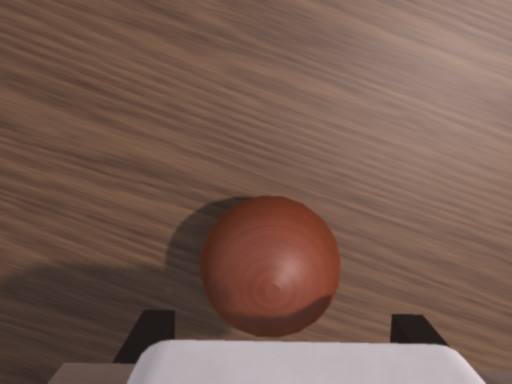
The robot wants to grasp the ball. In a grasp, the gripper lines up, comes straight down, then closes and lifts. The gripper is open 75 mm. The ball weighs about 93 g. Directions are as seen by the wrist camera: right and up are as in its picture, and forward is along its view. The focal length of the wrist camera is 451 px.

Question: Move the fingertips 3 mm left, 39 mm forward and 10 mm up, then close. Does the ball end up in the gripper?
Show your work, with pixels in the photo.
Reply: Open fingertips: [185, 275] and [356, 278]
Their height above the table: 52 mm
Way in: clear.
The fingers overlap it by 15 mm from their tips.
They meet a corner or a slope.
That's too steep for friction to hold.
Answer: No.

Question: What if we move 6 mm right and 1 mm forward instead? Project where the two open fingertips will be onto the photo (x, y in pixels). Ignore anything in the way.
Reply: [194, 322] and [405, 326]

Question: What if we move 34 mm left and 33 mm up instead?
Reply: [79, 229] and [293, 233]

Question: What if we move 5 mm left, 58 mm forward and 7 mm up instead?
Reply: [186, 273] and [342, 276]

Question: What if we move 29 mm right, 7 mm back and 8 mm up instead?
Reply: [259, 305] and [482, 308]

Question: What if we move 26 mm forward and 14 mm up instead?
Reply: [187, 270] and [370, 273]
